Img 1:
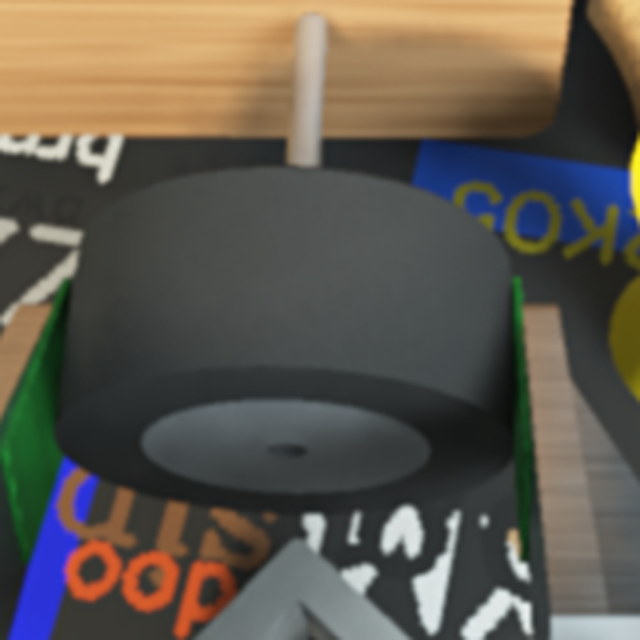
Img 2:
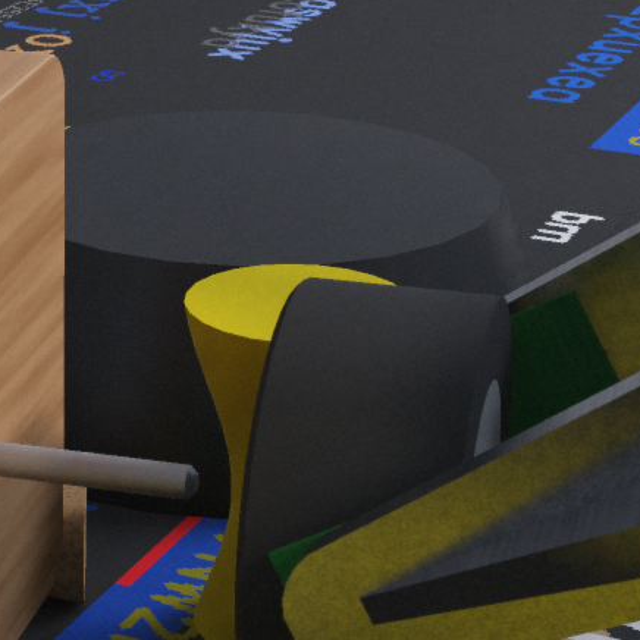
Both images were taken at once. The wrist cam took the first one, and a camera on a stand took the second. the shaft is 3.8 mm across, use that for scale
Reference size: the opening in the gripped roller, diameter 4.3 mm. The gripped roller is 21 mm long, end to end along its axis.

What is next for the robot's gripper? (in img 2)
It's lined up and straight, so slide it straight on.
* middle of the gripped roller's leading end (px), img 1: [296, 266]
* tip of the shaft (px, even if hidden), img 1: [301, 191]
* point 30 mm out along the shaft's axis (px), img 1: [285, 446]
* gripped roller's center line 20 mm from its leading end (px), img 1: [287, 440]
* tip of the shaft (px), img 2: [196, 483]
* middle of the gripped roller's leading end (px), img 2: [281, 495]
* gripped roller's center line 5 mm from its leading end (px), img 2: [328, 501]
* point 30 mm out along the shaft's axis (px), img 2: [477, 517]
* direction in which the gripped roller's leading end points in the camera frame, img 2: [-0.96, -0.09, 0.26]
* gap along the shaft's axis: 9.3 mm
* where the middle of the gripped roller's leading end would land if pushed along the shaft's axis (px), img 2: [196, 485]
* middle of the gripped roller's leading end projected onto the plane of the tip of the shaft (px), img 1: [301, 192]
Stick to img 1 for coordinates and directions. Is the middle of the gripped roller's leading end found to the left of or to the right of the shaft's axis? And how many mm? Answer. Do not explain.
0.0 mm
